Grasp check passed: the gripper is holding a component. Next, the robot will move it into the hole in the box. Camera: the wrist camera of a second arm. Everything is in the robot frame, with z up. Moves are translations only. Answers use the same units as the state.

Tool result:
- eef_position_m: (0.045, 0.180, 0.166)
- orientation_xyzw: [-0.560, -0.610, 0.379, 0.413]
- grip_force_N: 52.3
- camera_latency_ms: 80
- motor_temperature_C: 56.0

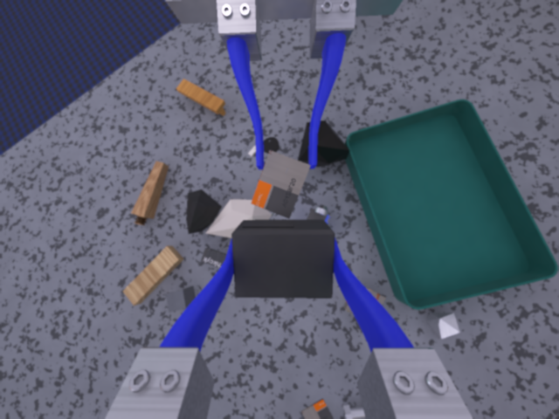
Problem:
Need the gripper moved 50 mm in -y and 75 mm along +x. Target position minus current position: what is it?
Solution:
(0.075, -0.050, 0.000)
